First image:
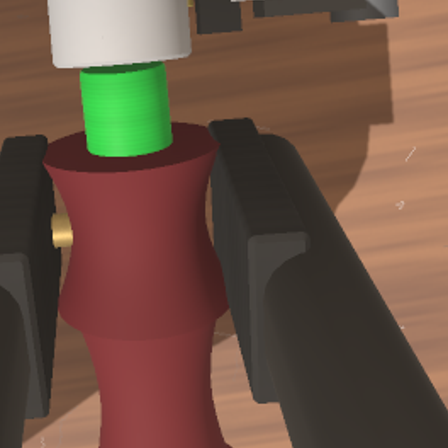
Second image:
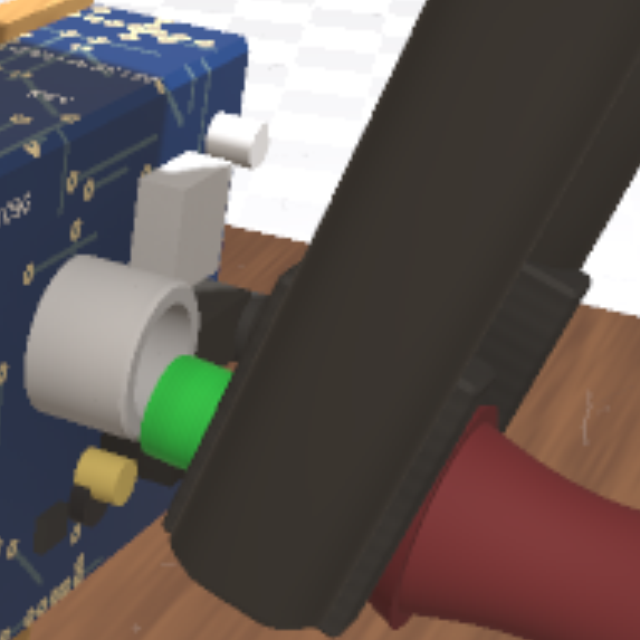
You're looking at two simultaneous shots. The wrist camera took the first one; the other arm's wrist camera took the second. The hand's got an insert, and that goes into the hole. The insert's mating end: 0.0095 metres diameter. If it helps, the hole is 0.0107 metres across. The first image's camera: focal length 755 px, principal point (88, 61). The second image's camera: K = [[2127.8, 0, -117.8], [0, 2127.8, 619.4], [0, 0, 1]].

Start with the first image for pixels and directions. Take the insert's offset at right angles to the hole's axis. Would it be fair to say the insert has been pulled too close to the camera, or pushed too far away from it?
pushed
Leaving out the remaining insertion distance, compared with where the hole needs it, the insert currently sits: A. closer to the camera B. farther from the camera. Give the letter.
B
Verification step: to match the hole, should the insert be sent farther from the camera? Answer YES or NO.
NO
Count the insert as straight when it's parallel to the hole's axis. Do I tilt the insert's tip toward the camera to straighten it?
No.
